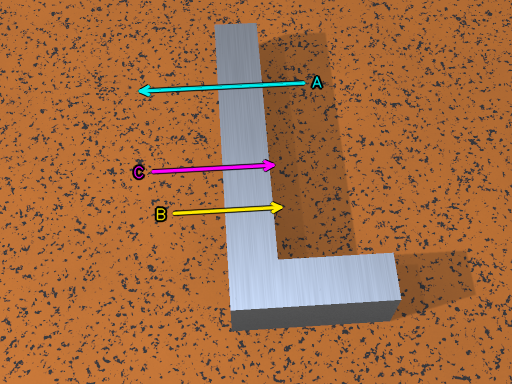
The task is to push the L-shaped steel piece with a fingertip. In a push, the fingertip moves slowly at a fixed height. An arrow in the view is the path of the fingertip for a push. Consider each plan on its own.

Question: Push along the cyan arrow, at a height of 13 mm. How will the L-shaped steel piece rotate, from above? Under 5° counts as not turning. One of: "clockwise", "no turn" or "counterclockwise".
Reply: counterclockwise

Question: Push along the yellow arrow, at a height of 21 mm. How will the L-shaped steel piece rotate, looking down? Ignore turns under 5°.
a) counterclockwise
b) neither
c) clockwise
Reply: a
